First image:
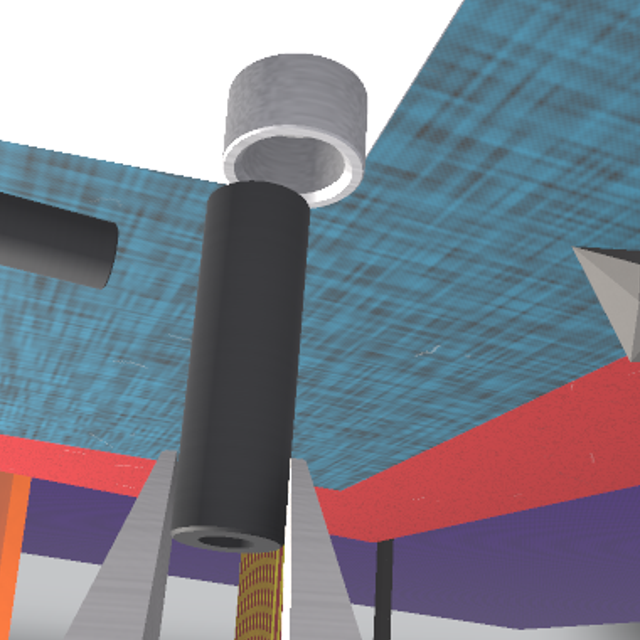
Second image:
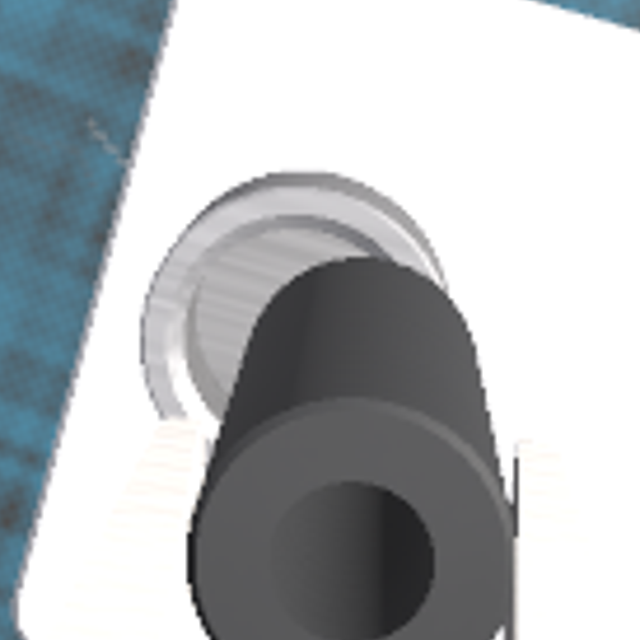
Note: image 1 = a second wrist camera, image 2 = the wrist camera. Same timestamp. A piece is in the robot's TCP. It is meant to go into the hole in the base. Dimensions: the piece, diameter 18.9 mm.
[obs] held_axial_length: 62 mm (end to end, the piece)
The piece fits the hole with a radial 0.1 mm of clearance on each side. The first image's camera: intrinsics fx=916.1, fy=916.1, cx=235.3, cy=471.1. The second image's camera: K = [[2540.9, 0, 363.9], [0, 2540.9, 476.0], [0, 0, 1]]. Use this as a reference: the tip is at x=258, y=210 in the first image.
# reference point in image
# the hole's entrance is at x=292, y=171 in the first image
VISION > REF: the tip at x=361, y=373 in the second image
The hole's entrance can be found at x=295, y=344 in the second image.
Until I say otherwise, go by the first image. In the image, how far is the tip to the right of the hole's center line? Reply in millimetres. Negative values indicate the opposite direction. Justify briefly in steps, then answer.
Tip at x=258, y=210, hole at x=292, y=171
Gap along the axis ≈ 8.8 mm
Pushed straight in, it lands at x=261, y=167
Its miss has a component of 31.0 px left
Scale that way ≈ 5.42 px/mm
Offset = 31.0 / 5.42 = 5.7 mm
So: -5.7
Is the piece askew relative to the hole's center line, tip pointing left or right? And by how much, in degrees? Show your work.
Tip at x=258, y=210
50 mm back along its center line: x=233, y=474
If it were straight, that would be at x=237, y=475
The difference has a component of 3.7 px left
At about 5.96 px/mm, that's 3.7 / 5.96 = 0.6 mm
Its rear end leans asin(0.6 / 50) = 1° that way, so its tip points right
So: Right, 1 deg
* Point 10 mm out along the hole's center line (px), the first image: x=289, y=219
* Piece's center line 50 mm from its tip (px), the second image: x=353, y=516
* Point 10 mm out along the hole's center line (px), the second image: x=289, y=365
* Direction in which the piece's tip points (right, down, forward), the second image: [0.01, -0.21, 0.98]
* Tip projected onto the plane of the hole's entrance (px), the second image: x=363, y=355
